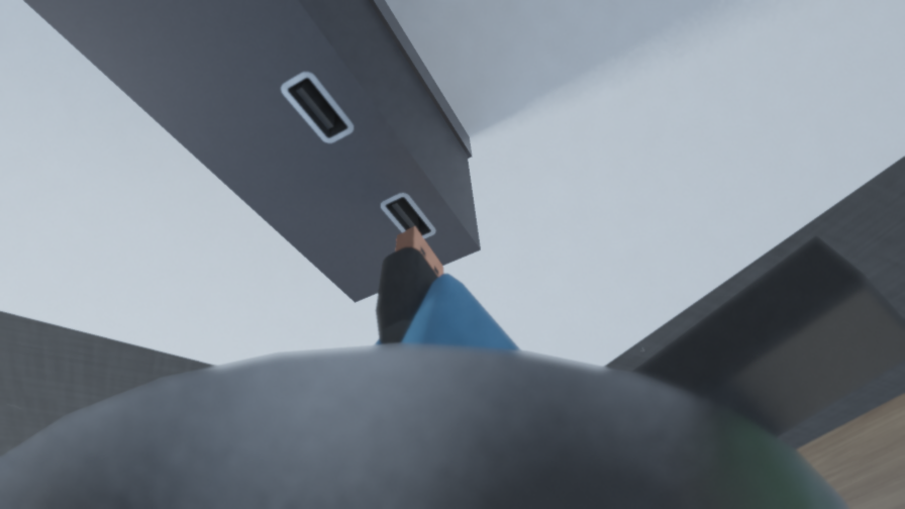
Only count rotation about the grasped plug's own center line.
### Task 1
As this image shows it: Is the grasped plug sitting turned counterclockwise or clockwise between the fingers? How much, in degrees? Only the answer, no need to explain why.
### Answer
clockwise, 19 degrees

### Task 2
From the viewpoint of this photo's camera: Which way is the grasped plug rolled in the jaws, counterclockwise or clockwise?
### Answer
clockwise

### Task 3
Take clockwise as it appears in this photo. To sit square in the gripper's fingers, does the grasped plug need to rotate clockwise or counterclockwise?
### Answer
counterclockwise
